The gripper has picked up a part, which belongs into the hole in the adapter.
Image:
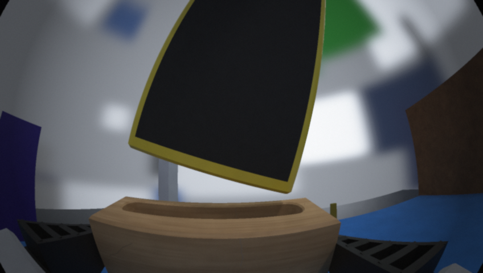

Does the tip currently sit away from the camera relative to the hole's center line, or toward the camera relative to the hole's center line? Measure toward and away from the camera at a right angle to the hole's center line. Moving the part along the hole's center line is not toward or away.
away

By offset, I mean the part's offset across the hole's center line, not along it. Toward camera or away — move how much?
4.0 mm toward the camera.

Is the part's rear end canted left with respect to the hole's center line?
no

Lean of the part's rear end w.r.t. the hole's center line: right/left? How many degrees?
right, 16 deg

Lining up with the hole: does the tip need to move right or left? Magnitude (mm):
right, 0.4 mm

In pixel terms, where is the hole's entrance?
(208,211)

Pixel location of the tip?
(205,171)

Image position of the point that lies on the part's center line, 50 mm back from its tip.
(242,53)

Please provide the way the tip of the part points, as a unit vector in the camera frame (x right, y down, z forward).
[-0.28, 0.96, -0.04]

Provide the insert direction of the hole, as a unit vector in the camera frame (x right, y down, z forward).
[0.00, 1.00, -0.01]

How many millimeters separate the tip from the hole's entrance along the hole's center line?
14.5 mm

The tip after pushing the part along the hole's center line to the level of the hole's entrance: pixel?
(207,207)

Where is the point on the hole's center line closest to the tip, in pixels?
(206,173)

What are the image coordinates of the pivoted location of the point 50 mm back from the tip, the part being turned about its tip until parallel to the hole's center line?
(209,49)

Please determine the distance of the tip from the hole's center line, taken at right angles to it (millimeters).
4.0 mm
